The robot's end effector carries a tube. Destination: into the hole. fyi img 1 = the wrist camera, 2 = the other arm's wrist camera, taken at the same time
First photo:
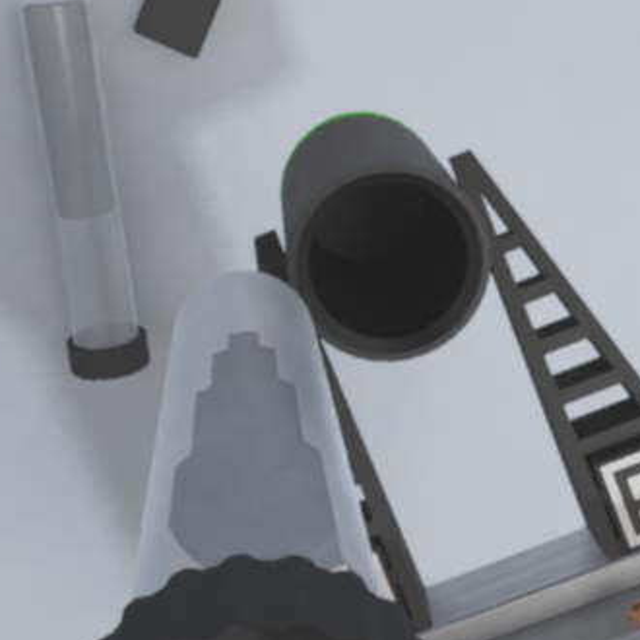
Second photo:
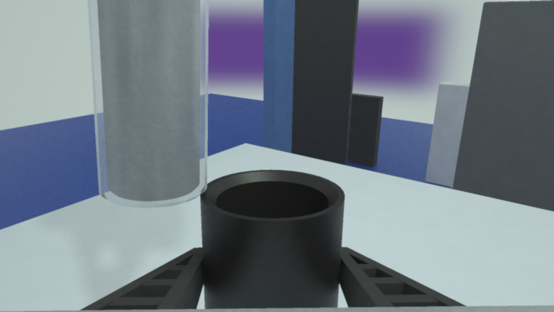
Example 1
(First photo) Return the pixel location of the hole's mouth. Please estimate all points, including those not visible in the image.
(389, 265)
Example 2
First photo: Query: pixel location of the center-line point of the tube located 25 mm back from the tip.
(245, 383)
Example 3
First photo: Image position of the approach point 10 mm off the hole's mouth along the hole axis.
(396, 281)
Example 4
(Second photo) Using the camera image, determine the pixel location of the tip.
(155, 191)
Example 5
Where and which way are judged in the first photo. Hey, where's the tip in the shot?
(243, 337)
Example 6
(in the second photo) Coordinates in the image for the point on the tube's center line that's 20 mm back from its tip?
(152, 97)
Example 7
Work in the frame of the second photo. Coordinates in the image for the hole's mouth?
(272, 190)
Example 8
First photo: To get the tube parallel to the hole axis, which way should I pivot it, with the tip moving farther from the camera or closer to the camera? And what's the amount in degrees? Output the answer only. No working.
2.3° closer
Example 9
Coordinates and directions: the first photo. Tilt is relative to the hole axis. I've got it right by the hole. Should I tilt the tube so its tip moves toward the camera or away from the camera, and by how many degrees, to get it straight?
Tip toward the camera, 2.3°
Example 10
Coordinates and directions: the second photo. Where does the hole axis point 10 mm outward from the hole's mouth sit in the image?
(273, 147)
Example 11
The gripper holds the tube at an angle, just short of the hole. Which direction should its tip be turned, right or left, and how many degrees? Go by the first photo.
Right, 1.6 degrees
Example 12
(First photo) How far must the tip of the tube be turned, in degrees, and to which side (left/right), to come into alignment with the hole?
1.6 degrees, right
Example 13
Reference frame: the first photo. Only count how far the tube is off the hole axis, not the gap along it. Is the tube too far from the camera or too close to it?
Too far from the camera, by 7.6 mm.
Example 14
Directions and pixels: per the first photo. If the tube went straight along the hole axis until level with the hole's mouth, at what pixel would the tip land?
(243, 336)
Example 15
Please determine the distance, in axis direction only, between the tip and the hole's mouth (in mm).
0.6
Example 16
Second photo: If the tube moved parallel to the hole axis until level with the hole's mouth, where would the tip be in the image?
(155, 193)
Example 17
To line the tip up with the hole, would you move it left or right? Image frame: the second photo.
right
